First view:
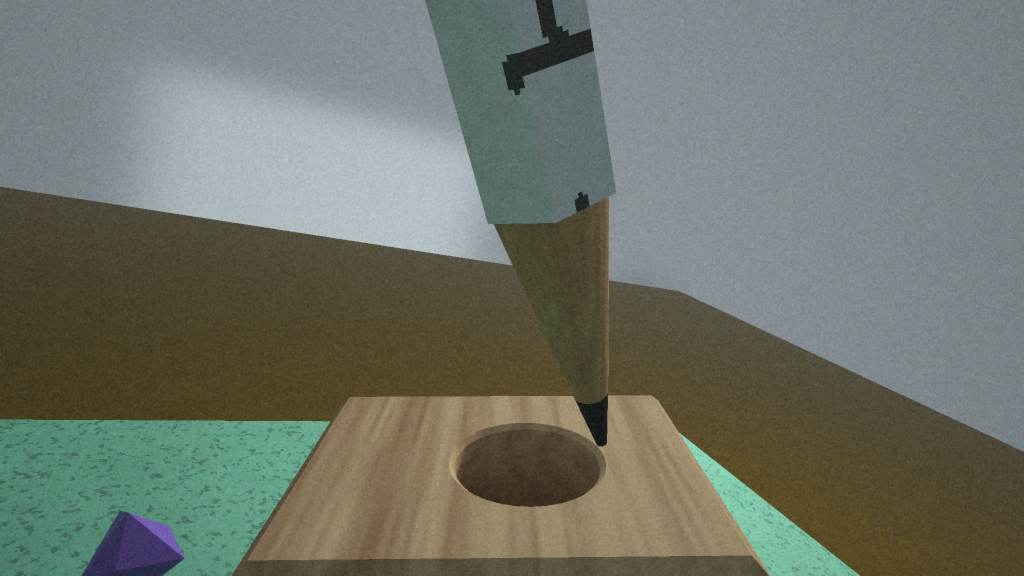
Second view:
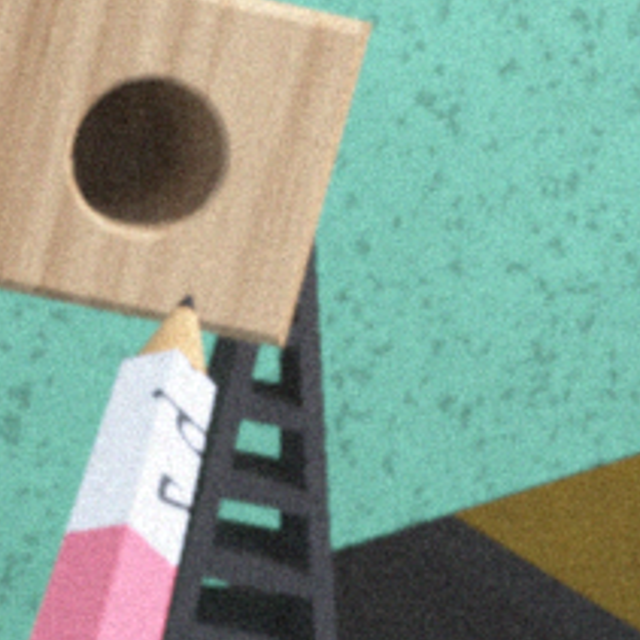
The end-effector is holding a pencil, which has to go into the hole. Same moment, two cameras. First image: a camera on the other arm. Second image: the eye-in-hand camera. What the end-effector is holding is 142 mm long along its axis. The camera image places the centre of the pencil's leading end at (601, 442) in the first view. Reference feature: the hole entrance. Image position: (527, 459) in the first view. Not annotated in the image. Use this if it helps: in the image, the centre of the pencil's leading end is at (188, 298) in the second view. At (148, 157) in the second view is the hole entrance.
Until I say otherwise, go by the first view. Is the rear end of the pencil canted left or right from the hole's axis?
left
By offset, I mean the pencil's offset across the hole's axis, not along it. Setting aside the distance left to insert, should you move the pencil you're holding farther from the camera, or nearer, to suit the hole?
Farther
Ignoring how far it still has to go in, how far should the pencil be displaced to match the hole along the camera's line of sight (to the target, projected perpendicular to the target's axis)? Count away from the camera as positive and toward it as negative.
+12.8 mm
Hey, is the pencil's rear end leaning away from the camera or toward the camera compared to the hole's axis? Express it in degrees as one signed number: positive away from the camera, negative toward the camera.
-17
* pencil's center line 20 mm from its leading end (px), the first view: (561, 258)
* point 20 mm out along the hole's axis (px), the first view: (528, 301)
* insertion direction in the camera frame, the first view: [0.00, 0.97, 0.23]
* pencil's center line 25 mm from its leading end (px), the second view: (162, 395)
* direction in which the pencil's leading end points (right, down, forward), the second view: [0.26, -0.41, 0.87]
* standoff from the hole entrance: 9.7 mm
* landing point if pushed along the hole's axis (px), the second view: (171, 282)
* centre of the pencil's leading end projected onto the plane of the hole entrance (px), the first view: (597, 531)
